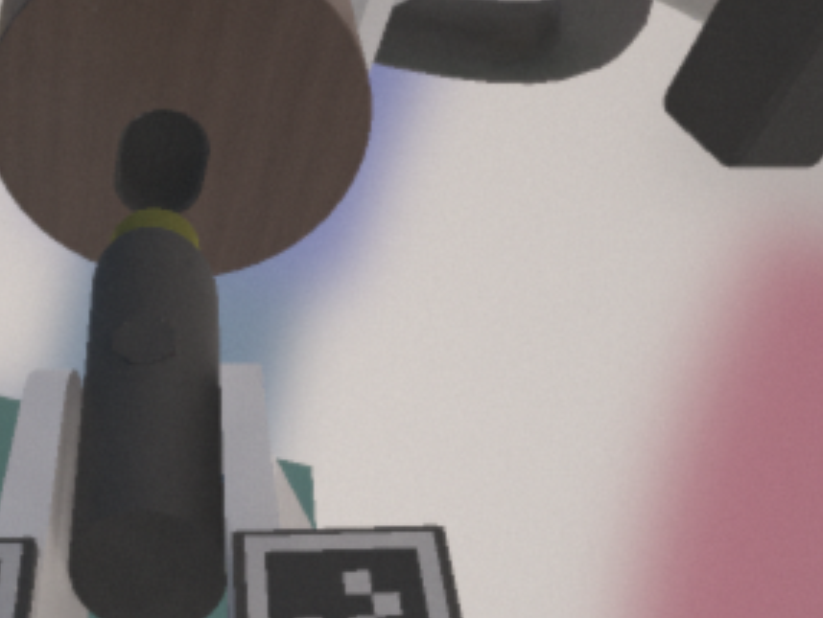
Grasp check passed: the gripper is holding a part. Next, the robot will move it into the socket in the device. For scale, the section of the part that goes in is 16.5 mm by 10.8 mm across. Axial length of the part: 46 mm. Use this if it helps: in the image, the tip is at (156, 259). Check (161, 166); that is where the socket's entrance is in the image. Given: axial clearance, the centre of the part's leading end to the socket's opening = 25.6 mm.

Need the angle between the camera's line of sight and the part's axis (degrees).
41°
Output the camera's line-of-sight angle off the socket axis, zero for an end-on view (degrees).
36°
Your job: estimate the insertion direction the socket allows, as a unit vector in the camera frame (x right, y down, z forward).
[-0.03, -0.78, 0.63]
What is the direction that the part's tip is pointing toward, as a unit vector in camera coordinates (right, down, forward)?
[-0.01, -0.77, 0.63]
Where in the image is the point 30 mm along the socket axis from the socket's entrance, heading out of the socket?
(161, 311)
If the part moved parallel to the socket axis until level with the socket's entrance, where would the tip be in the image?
(157, 138)
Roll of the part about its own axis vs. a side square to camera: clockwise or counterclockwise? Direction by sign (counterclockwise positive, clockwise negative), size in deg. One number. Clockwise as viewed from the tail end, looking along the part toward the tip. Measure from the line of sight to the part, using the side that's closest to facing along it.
5
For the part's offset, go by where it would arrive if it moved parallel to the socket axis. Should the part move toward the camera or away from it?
away
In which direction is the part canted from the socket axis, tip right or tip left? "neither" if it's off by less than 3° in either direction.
neither
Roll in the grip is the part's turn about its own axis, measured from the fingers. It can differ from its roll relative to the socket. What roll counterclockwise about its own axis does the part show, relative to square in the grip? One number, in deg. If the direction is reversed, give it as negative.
0
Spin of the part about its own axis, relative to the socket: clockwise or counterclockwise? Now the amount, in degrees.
counterclockwise, 12°
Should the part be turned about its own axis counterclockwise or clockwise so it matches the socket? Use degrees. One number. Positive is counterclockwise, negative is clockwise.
-12
